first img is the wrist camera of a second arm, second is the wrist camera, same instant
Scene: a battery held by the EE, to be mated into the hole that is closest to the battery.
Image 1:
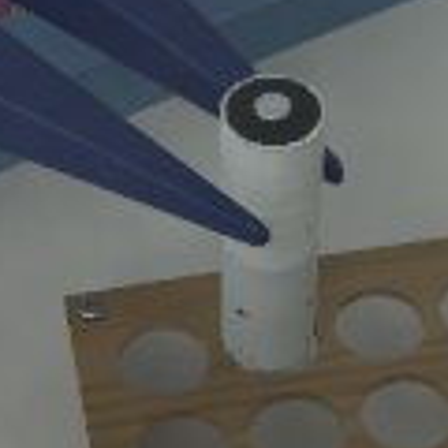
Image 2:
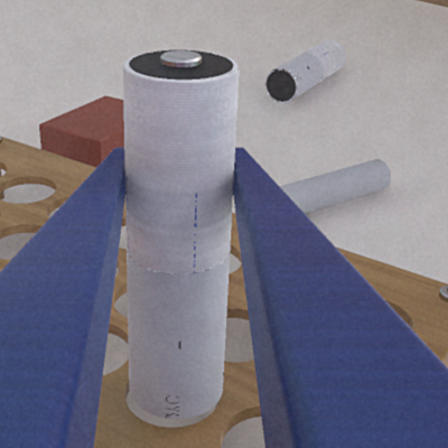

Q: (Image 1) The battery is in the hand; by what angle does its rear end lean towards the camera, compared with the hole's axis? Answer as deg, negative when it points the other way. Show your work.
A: If it were straight, the battery would be seen about 38° from end-on
It's seen about 36° from end-on
Its rear end leans 38 - 36 = 2° towards the camera, so its tip points away from the camera
Final answer: 2
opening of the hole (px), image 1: (272, 340)
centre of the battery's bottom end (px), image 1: (267, 334)
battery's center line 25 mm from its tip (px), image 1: (269, 256)
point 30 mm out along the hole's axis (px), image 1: (275, 244)
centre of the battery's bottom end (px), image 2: (176, 386)
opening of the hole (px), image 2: (172, 391)
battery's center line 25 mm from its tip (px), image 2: (177, 278)
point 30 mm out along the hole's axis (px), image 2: (171, 263)
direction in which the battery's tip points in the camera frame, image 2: [-0.01, 0.91, 0.42]
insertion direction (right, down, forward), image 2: [0.00, 0.90, 0.44]
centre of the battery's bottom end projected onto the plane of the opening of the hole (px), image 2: (176, 394)
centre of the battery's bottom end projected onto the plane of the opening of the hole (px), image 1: (267, 340)
